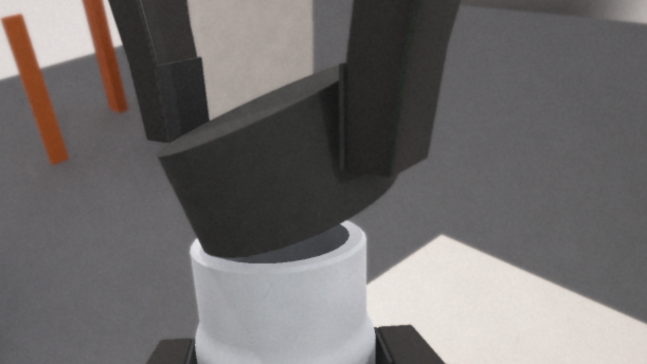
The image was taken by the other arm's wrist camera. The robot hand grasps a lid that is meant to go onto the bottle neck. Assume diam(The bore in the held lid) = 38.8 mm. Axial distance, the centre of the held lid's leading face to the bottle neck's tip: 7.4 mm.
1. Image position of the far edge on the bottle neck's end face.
[276, 213]
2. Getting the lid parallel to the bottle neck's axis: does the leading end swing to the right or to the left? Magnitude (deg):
left, 18.1°
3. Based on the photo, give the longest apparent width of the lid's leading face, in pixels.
211 px
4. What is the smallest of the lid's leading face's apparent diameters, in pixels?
60 px
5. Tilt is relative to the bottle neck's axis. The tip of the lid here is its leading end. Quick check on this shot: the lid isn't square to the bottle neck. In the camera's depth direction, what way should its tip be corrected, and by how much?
Toward the camera, 1.6°
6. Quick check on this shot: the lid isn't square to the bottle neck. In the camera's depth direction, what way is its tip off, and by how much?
Away from the camera, 1.6°
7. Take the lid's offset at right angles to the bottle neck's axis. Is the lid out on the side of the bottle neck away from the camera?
No
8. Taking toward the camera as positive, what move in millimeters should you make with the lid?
-2.4 mm
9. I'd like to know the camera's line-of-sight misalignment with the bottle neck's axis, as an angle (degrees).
71.3°
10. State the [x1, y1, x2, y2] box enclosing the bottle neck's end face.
[193, 213, 362, 268]
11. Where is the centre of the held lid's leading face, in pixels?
[295, 205]
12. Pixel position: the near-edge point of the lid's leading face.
[301, 241]
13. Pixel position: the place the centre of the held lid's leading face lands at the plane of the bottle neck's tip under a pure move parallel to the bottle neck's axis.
[297, 239]
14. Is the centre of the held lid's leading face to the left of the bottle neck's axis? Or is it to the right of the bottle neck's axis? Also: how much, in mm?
right, 4.6 mm
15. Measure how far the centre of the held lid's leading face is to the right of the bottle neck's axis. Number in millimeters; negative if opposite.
+4.6
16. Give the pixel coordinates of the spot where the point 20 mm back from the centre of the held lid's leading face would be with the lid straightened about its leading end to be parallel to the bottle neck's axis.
[290, 106]
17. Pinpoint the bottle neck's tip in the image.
[276, 236]
